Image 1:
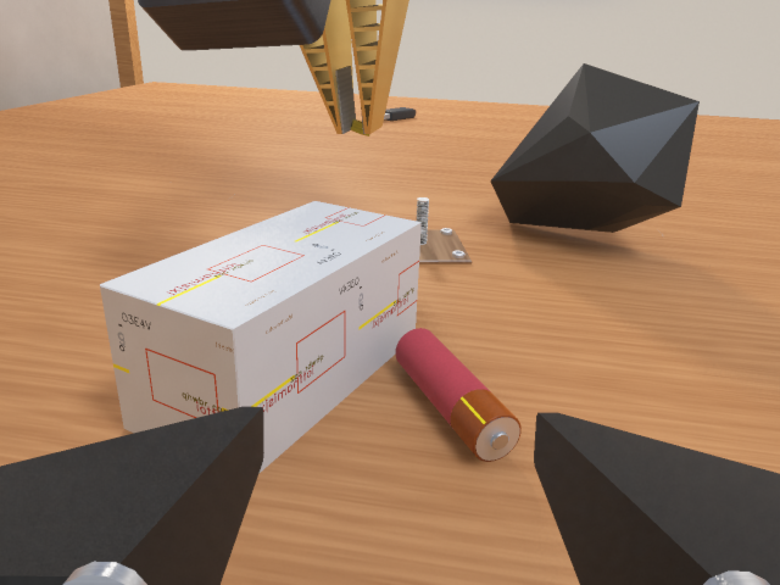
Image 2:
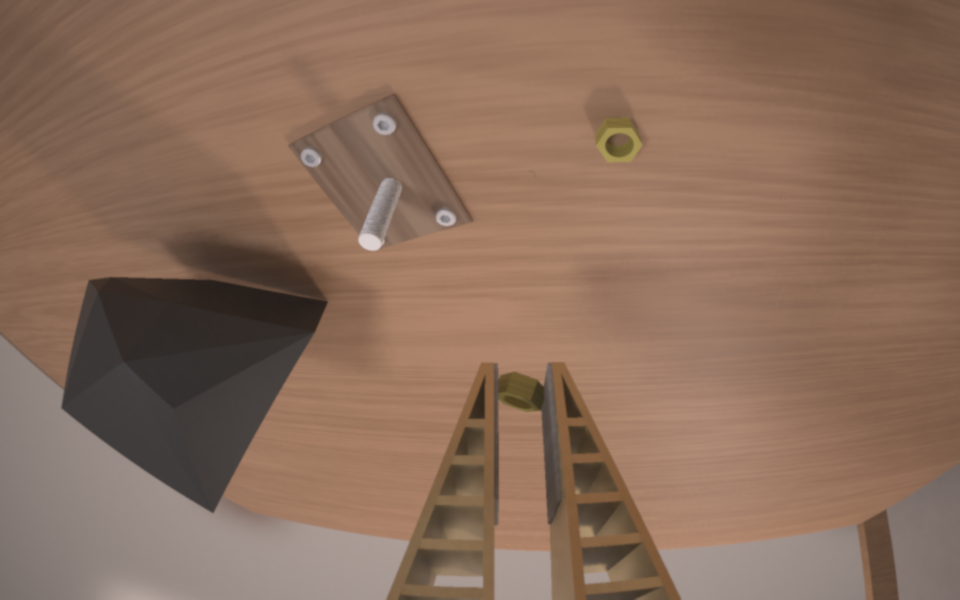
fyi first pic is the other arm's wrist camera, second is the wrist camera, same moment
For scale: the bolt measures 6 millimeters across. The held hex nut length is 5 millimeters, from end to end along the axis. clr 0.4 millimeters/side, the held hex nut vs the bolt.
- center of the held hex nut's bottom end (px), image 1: (359, 132)
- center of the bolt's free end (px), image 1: (423, 199)
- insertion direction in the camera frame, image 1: [-0.04, 0.91, 0.41]
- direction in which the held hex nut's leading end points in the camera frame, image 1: [-0.33, 0.89, 0.32]
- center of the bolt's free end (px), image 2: (369, 242)
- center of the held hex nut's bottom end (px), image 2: (524, 382)
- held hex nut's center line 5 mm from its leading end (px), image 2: (516, 402)
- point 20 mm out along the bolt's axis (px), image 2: (346, 308)
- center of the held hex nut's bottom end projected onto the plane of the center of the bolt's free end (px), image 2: (529, 296)
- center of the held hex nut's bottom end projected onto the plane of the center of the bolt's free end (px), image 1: (358, 181)
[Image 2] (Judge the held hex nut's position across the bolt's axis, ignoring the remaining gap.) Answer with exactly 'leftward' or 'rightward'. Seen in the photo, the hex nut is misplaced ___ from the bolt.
rightward
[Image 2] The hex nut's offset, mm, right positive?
41.3 mm
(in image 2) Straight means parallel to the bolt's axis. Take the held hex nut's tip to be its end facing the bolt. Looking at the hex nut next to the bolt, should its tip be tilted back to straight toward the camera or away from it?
Its tip should be tilted back away from the camera.
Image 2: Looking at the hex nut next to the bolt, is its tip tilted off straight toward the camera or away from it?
Its tip is tilted off toward the camera.
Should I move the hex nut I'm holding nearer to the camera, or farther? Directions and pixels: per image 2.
I should move it nearer.
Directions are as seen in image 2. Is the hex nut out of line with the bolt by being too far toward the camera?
No
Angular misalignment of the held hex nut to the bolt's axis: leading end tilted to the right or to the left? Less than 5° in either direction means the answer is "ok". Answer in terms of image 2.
right
